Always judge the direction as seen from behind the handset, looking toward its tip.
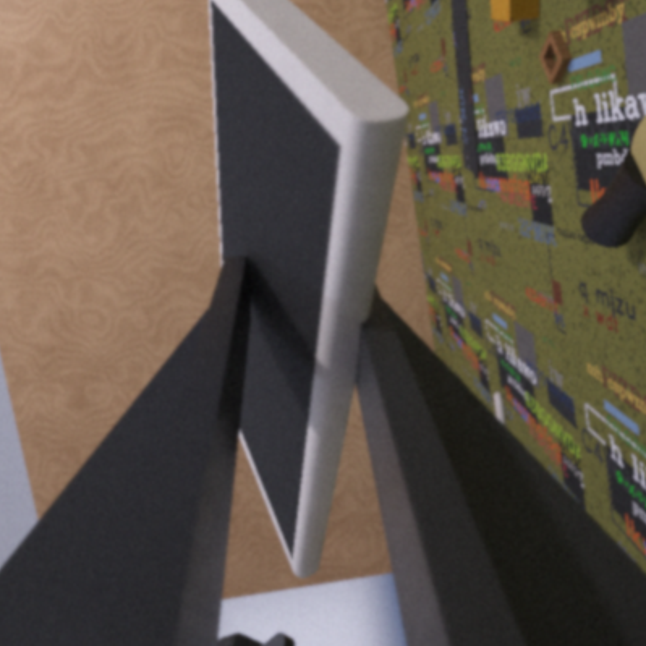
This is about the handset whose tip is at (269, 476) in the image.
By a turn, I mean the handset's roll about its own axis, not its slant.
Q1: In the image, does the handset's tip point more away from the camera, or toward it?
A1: away

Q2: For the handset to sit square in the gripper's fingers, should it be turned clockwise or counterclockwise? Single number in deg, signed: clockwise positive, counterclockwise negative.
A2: +21.9
